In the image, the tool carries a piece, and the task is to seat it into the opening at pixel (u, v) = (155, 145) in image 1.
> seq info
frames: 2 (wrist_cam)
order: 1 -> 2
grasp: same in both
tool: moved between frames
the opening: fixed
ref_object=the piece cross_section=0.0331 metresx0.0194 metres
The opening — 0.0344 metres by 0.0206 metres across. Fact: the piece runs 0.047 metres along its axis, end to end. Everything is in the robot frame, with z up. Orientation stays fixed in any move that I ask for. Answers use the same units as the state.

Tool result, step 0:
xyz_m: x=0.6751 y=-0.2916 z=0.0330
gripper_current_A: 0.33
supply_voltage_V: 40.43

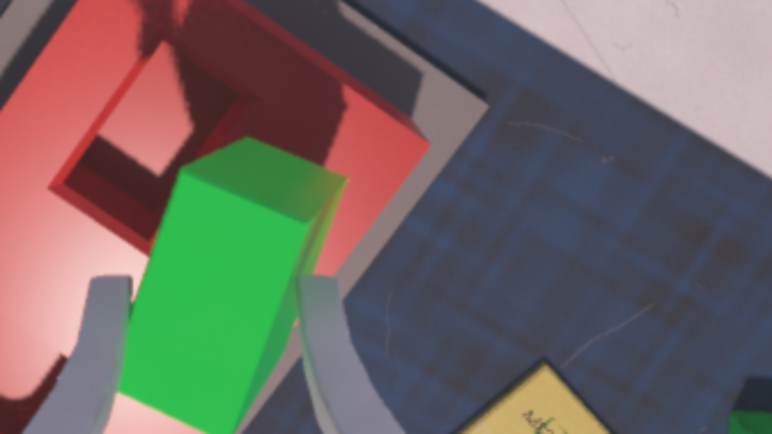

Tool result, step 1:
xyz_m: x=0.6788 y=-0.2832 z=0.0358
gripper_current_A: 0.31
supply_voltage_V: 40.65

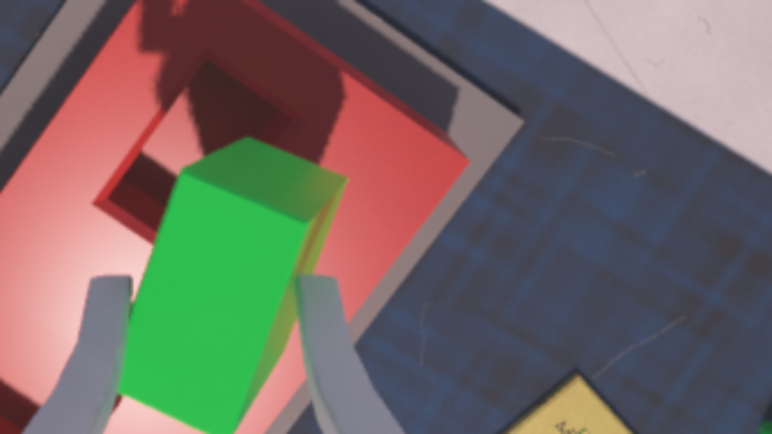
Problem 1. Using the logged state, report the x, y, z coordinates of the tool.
x=0.6788 y=-0.2832 z=0.0358
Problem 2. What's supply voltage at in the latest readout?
40.65 V
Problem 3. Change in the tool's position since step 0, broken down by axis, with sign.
x=0.0037 y=0.0084 z=0.0028
